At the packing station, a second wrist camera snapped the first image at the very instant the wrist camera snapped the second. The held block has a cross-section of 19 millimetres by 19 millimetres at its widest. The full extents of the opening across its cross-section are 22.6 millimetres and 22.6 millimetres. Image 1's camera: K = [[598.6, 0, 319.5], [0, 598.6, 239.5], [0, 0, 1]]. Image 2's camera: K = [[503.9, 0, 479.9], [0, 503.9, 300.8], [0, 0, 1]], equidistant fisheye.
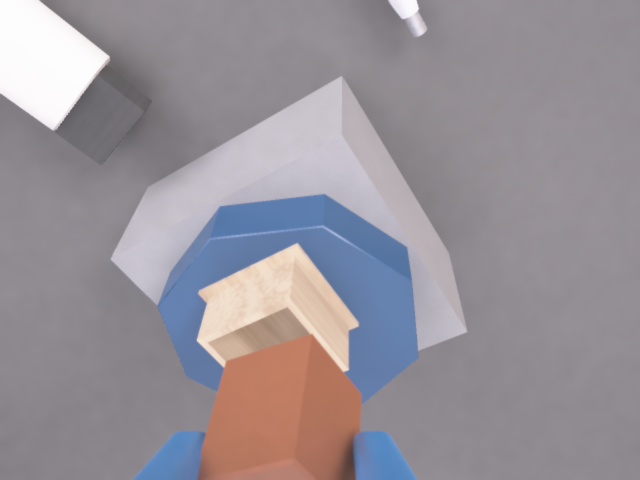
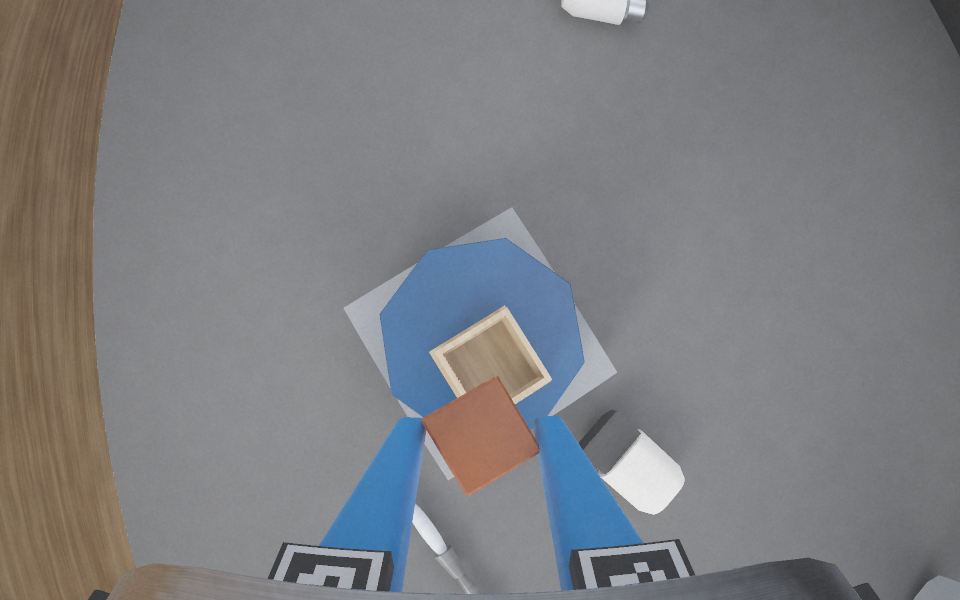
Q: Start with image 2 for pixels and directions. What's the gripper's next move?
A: Tilt the held block's tail end 4° left and 4° down in the image, pivoting on its leading end. Move the held block 6.8 mm right and 17.2 mm up in the image. Then slide it straight in.
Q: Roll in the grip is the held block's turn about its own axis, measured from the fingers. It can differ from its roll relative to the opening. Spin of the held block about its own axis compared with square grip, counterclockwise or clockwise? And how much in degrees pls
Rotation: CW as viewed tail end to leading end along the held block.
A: 30° counterclockwise
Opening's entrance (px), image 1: (273, 355)
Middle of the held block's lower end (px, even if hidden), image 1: (295, 375)
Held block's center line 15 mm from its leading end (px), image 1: (283, 445)
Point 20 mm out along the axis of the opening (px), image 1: (264, 425)
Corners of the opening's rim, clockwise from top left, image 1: (207, 342), (287, 306), (338, 367), (261, 398)
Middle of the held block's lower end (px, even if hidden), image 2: (472, 430)
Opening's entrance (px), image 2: (493, 366)
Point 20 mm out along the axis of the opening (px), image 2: (498, 365)
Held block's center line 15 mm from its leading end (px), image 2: (478, 434)
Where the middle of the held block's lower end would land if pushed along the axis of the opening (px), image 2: (471, 422)
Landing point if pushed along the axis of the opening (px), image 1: (301, 301)
